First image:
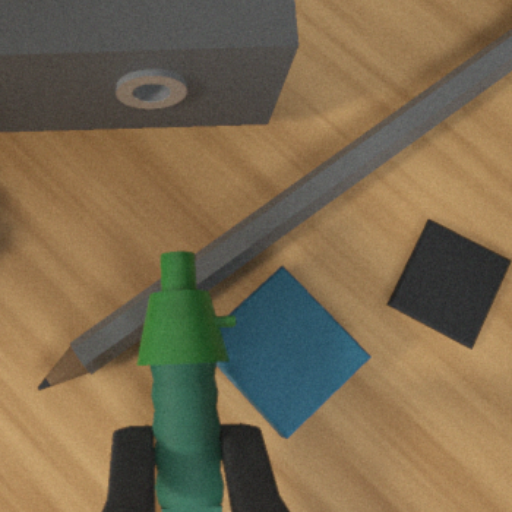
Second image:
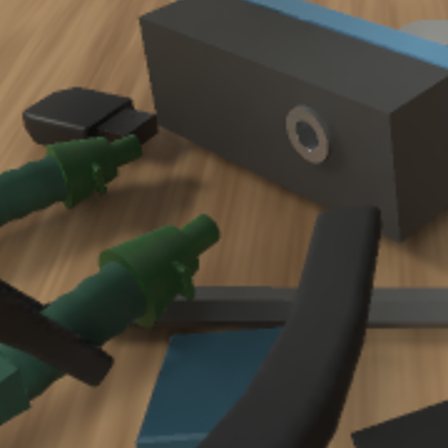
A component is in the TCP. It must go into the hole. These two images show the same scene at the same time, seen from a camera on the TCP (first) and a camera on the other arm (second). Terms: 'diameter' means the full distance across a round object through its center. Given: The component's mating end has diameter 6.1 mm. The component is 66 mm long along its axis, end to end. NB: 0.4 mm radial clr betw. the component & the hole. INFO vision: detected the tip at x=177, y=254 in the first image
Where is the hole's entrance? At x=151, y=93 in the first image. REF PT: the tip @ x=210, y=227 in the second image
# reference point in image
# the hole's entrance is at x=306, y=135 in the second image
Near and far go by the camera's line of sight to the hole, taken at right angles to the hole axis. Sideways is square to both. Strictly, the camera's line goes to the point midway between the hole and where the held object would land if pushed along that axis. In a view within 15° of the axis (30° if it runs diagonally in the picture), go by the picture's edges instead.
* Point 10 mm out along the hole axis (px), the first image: x=152, y=145
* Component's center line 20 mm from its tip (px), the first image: x=183, y=370
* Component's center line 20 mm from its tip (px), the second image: x=120, y=293
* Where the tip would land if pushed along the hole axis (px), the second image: x=320, y=156
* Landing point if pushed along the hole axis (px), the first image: x=171, y=101
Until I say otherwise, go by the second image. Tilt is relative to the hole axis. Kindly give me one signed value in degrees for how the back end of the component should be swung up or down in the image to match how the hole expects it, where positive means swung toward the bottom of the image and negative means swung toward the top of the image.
-3°
